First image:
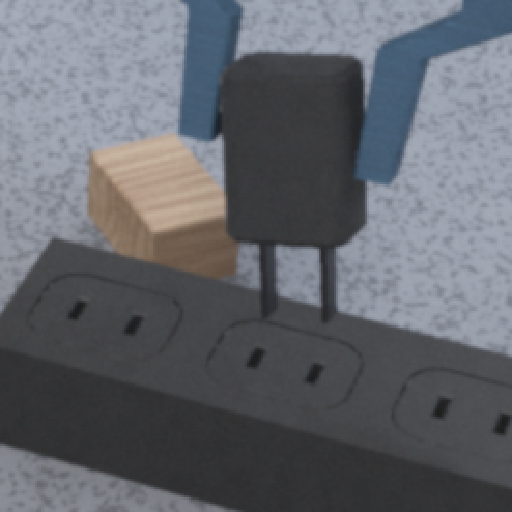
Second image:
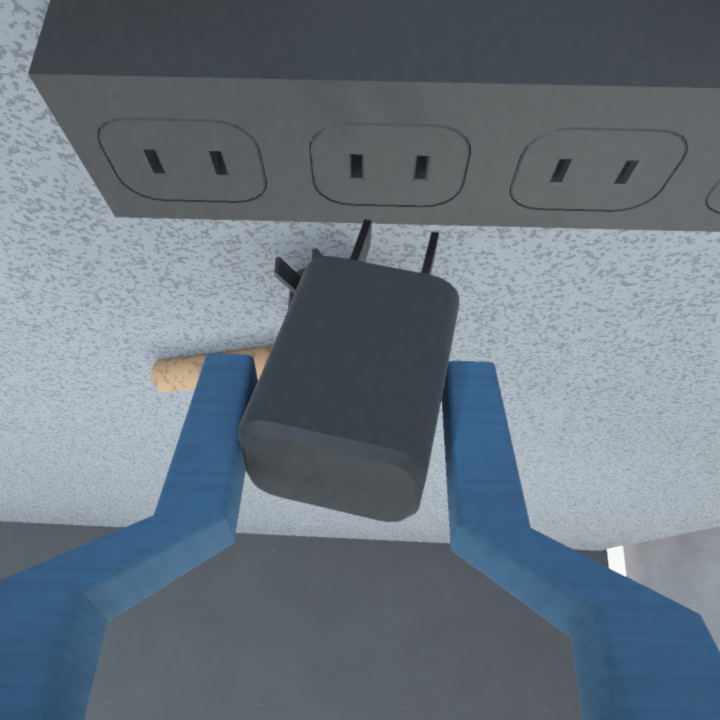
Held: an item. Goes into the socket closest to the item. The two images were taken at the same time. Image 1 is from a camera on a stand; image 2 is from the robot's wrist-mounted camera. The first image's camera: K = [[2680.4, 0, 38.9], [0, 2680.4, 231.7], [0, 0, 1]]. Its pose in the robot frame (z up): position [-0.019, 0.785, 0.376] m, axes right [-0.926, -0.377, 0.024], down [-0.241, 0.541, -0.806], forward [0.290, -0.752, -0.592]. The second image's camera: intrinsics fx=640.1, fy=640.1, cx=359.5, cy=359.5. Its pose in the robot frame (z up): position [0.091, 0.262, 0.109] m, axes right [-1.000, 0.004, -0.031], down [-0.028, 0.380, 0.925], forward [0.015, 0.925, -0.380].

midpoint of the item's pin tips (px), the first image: (299, 316)
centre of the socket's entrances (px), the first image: (284, 364)
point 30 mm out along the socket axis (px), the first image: (296, 248)
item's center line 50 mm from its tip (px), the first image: (292, 77)
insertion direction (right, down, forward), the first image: [-0.02, 0.81, 0.59]
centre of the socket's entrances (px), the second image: (388, 168)
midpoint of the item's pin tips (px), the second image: (400, 237)
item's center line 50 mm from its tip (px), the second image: (333, 463)
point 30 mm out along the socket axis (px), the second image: (386, 305)
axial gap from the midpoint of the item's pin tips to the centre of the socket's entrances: 14.6 mm
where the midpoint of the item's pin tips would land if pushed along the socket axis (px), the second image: (401, 174)
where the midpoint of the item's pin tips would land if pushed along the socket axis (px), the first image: (293, 372)
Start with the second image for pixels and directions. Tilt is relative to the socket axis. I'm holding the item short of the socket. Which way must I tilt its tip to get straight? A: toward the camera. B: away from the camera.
A
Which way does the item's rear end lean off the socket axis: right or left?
left
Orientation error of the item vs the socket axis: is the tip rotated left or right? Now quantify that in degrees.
right, 11 degrees
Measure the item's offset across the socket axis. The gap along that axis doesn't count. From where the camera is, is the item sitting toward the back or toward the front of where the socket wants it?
back
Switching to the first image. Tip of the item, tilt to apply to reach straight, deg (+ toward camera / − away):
-19°
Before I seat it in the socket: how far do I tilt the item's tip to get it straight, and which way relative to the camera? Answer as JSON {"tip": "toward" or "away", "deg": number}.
{"tip": "away", "deg": 19}
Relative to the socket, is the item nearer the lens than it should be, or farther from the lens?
Nearer
